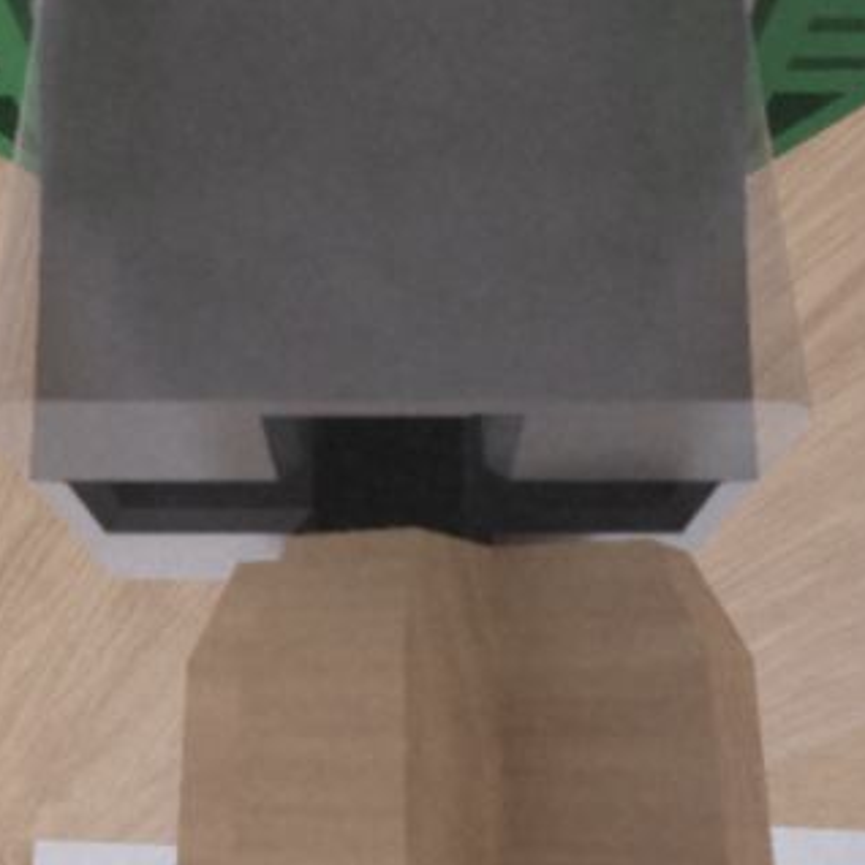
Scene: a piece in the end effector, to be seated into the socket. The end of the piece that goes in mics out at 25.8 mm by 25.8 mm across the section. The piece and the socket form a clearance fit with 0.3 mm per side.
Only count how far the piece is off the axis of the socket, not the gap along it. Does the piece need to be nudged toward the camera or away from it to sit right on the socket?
Toward it

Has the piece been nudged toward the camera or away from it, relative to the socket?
Away from it

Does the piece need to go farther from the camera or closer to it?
Closer to the camera, by 4.3 mm.

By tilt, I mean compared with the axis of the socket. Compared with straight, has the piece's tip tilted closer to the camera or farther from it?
Closer to the camera.

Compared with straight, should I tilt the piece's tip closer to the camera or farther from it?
Farther from the camera.

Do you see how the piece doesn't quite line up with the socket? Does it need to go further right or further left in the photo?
It needs to go further left.
